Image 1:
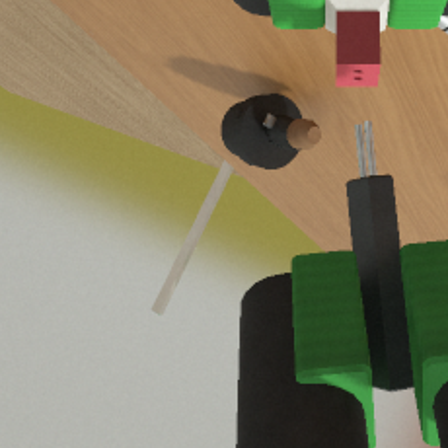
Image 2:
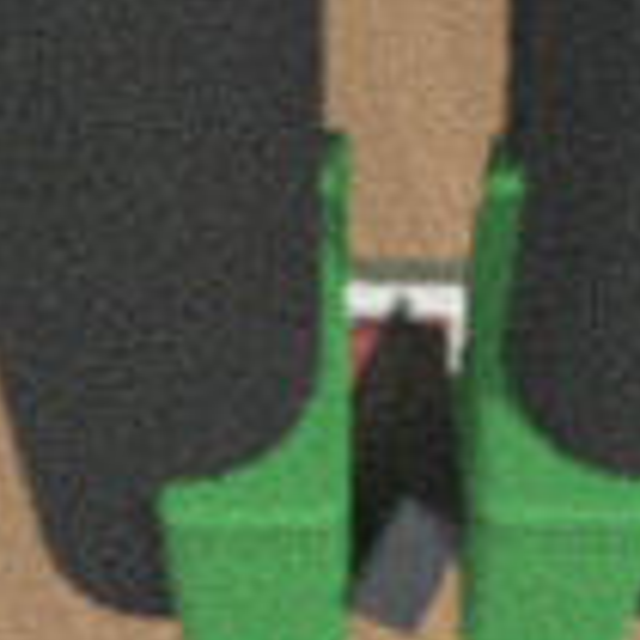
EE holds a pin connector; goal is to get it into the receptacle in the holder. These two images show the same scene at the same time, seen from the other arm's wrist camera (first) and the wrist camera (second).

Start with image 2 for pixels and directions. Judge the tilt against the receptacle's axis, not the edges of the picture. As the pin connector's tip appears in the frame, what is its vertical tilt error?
Tip tilted up

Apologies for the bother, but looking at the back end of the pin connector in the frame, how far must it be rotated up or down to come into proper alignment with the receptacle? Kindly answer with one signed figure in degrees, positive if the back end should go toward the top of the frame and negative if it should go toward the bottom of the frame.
+10°

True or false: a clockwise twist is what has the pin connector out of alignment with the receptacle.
True

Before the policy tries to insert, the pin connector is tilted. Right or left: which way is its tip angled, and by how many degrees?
Left, 6 degrees

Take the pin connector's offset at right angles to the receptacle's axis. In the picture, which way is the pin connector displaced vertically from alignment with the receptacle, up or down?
Up

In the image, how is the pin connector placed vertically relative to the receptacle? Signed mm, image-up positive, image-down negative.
+6.6 mm

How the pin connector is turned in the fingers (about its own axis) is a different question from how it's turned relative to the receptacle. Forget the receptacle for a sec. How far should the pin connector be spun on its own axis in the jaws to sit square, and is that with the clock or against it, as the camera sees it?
25 degrees against the clock
